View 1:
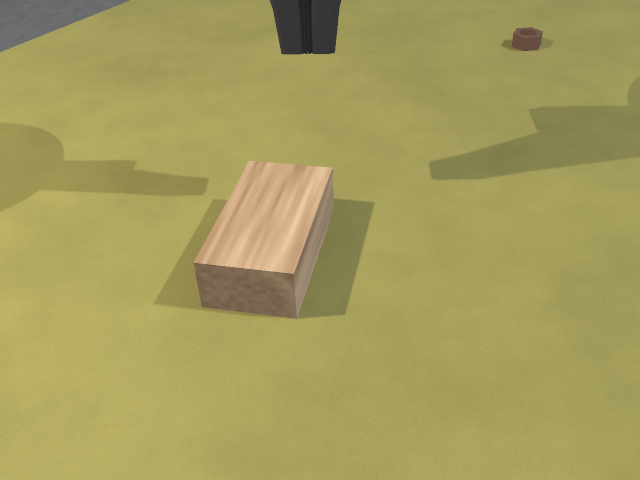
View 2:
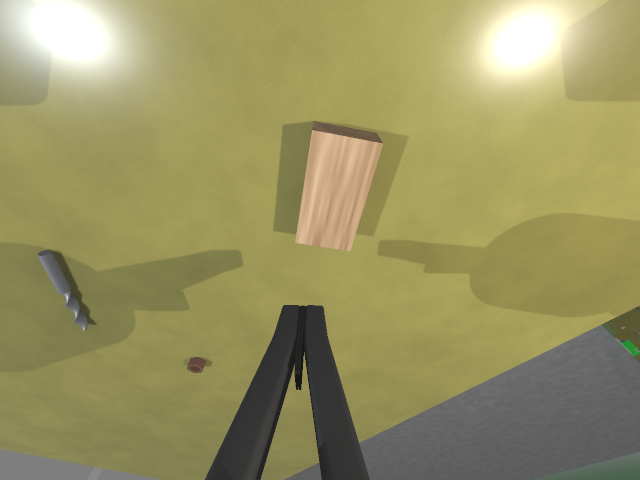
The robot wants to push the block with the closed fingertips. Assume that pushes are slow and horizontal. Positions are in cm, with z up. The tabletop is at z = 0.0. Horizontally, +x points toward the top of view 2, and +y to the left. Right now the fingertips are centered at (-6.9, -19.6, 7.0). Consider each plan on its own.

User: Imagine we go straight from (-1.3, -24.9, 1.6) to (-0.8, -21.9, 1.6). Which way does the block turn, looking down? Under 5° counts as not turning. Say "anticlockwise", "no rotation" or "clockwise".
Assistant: anticlockwise

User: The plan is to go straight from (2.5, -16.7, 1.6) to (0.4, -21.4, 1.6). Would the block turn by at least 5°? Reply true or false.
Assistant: true

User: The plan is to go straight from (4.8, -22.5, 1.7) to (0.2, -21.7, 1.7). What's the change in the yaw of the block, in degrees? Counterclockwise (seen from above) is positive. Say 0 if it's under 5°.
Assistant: 0
